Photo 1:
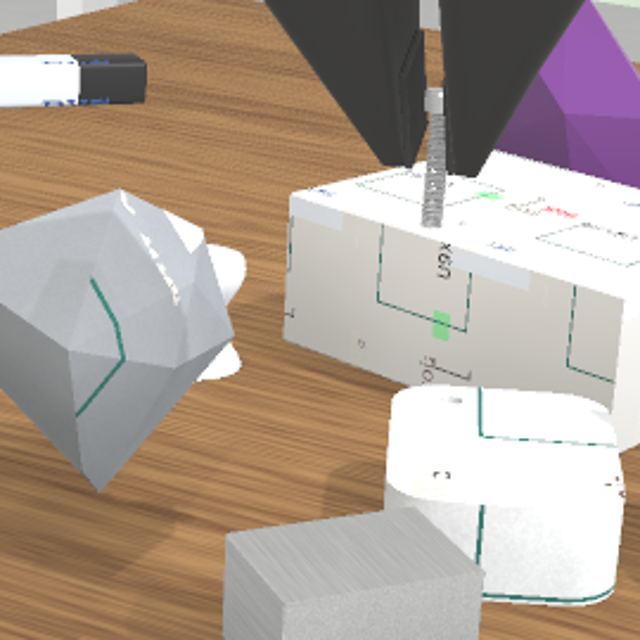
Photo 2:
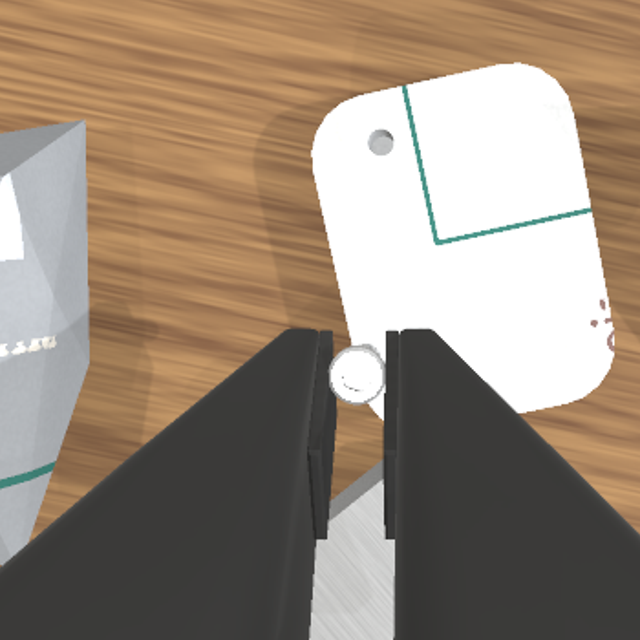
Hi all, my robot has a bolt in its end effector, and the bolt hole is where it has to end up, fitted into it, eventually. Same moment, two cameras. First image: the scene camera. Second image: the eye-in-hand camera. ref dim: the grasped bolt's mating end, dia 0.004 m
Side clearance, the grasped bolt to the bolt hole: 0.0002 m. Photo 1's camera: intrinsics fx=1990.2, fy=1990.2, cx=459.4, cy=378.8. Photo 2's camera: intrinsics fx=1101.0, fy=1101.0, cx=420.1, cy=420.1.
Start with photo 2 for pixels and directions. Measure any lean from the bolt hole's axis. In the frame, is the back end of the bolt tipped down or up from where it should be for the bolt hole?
up

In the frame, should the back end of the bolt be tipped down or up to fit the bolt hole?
down

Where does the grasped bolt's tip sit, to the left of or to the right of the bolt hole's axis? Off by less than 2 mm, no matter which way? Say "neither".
neither

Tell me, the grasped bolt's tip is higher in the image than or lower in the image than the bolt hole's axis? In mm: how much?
31 mm lower

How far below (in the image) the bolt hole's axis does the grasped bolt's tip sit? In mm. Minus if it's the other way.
31
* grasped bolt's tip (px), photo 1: [431, 226]
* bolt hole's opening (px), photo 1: [451, 400]
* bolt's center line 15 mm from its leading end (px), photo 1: [438, 143]
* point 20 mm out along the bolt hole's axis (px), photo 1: [459, 305]
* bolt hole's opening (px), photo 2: [380, 142]
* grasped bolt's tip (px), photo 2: [365, 358]
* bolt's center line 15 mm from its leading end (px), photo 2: [360, 368]
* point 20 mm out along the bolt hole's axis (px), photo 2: [376, 131]
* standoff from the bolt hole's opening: 45 mm
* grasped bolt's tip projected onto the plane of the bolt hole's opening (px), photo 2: [378, 328]
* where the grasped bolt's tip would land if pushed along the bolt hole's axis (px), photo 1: [414, 456]
